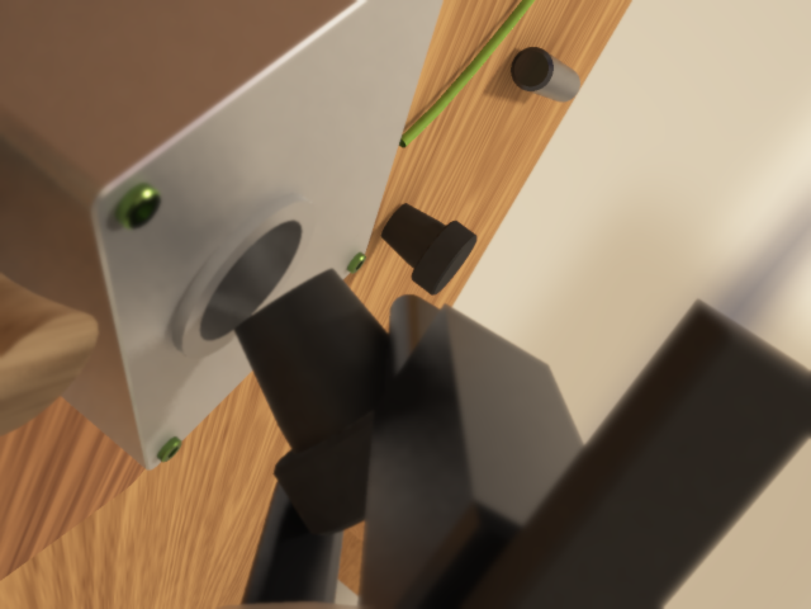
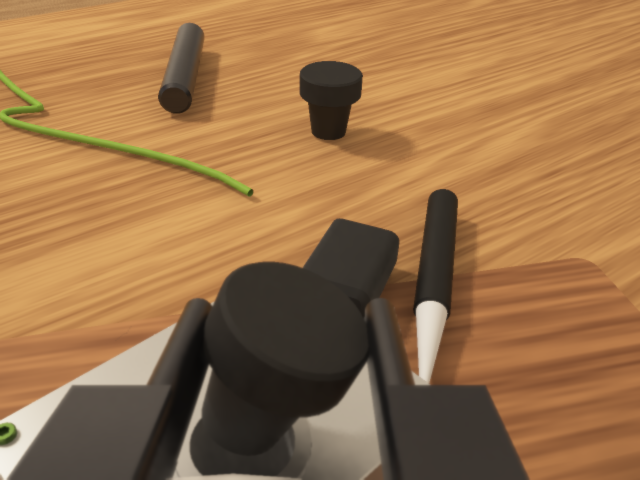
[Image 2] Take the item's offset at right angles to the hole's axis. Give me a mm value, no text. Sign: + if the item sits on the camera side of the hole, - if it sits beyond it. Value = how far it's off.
-1.9

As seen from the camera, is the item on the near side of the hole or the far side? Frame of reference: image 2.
far

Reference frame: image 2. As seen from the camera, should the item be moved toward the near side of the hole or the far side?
near

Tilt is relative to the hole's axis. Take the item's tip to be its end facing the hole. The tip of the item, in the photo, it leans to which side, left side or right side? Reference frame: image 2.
left

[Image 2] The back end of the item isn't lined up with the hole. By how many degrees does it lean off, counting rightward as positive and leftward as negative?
+22°

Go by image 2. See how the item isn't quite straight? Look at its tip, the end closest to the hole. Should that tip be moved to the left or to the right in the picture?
Right
